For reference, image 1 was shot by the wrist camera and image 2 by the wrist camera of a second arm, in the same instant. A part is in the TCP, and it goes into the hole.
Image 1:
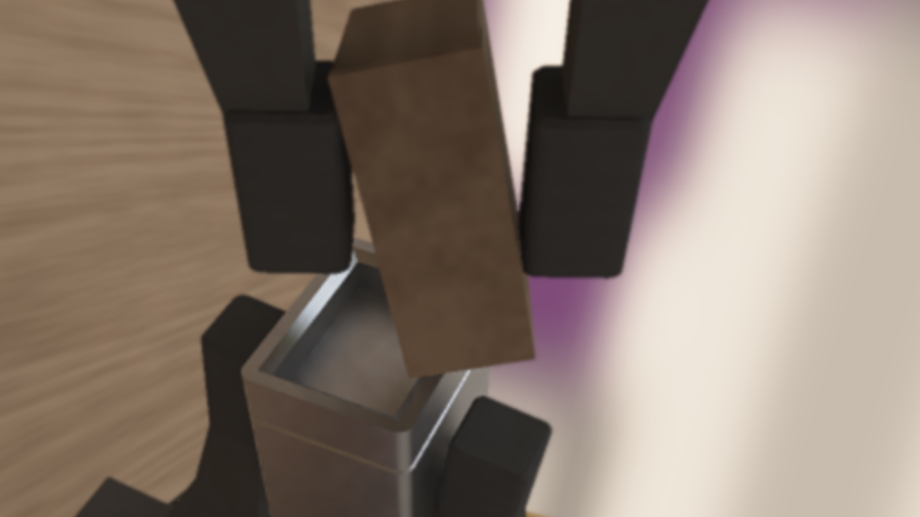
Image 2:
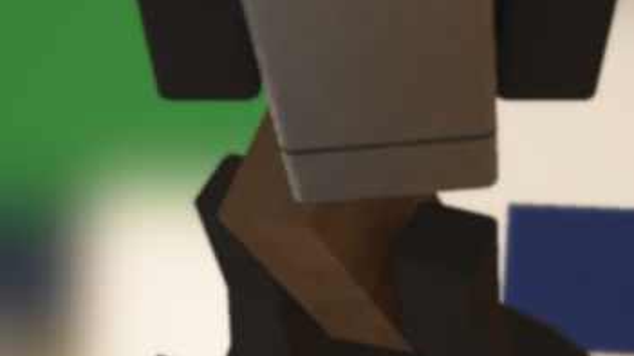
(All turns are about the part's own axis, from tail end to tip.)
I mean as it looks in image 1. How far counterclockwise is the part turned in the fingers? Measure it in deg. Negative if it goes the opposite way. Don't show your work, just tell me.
-1.3
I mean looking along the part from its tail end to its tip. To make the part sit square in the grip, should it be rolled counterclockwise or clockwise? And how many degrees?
Counterclockwise, 1.3°
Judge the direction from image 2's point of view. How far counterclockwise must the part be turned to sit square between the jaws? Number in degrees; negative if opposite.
-1.3
